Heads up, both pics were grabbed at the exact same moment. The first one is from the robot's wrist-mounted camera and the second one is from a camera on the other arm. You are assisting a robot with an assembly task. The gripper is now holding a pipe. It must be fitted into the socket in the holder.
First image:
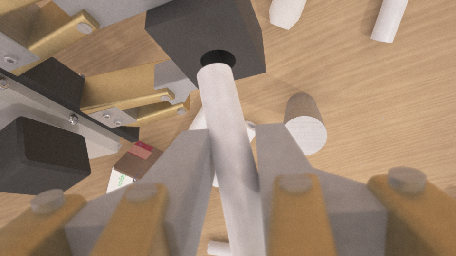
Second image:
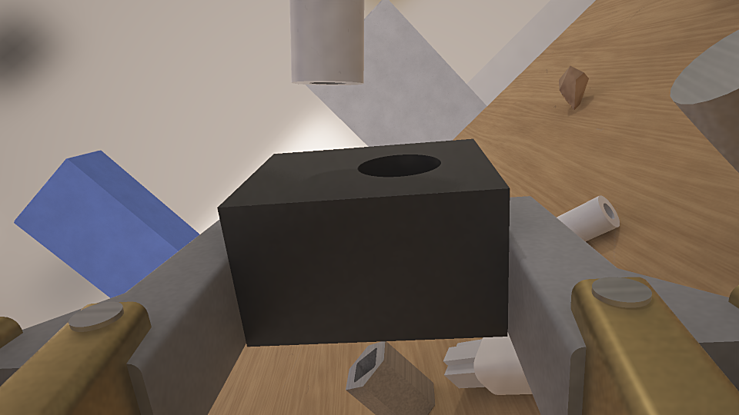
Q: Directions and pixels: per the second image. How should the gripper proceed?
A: Tilt the pipe's back end 6° left and 8° to the near side, pivoting on its tip. Move the pipe 9.7 mm right and 3.5 mm to the near side. Then slide it straight in.
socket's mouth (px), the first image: (218, 61)
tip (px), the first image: (214, 74)
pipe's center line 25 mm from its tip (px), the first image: (231, 148)
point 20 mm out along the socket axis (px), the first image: (219, 109)
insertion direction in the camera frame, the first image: [-0.03, -0.90, 0.43]
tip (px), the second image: (327, 83)
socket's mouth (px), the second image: (399, 164)
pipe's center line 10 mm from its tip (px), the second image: (327, 13)
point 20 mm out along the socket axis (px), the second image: (389, 27)
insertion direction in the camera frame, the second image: [0.09, 0.94, 0.34]
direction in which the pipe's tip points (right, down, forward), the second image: [-0.01, 0.98, 0.20]
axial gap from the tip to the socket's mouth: 12.9 mm
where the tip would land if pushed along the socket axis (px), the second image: (337, 165)
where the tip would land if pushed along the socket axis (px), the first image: (213, 41)
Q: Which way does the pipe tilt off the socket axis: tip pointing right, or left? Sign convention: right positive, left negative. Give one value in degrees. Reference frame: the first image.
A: -10
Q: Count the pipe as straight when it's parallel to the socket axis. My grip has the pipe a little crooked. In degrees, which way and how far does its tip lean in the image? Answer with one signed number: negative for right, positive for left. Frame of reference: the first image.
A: 10°
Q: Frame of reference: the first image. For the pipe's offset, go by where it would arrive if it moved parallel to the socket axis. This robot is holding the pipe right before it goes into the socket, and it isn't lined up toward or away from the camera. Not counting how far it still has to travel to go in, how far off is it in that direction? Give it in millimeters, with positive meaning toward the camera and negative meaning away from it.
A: +10.2 mm
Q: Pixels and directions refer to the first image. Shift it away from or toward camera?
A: Away
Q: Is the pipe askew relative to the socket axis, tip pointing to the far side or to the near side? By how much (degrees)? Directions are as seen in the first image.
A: 1° to the near side
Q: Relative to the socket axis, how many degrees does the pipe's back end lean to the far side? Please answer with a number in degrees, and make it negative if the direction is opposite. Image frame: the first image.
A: 1
